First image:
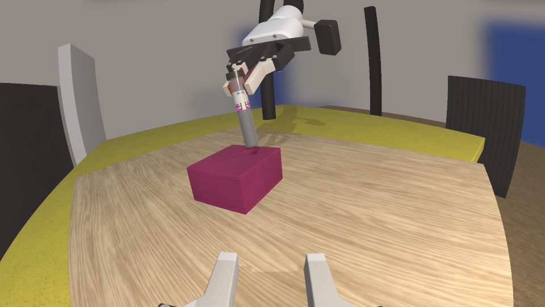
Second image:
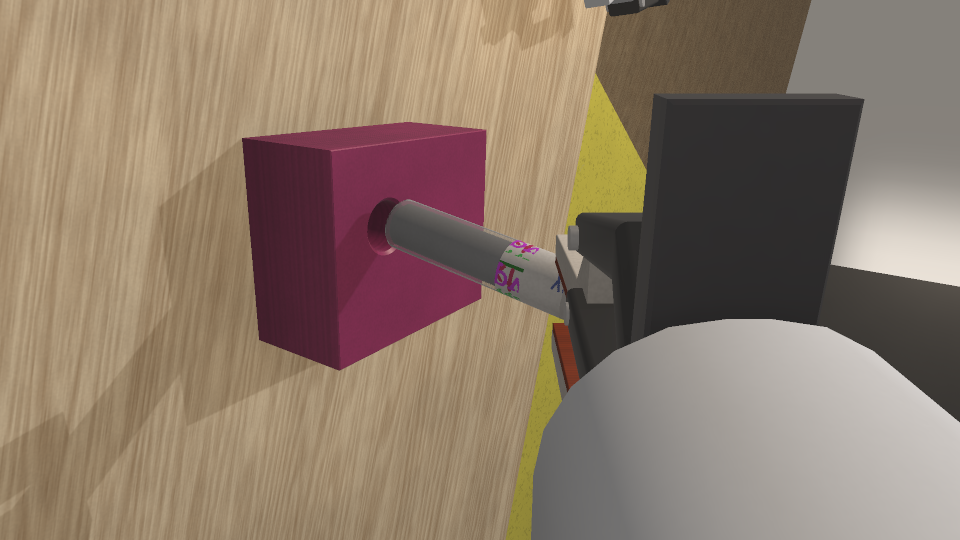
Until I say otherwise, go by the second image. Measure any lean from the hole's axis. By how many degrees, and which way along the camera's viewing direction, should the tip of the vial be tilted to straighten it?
3° away from the camera
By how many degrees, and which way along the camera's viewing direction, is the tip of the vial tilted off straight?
3° toward the camera
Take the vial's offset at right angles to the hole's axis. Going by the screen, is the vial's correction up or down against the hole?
The correction is down on the screen.
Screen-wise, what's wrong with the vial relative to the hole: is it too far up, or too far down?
It's too far up on the screen.
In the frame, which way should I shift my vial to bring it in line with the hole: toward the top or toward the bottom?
bottom
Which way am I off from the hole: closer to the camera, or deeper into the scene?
Closer to the camera.
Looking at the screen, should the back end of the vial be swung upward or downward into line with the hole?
upward
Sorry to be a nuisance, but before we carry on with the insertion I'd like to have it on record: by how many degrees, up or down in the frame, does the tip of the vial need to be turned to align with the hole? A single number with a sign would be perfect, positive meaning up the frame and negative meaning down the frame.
-8°
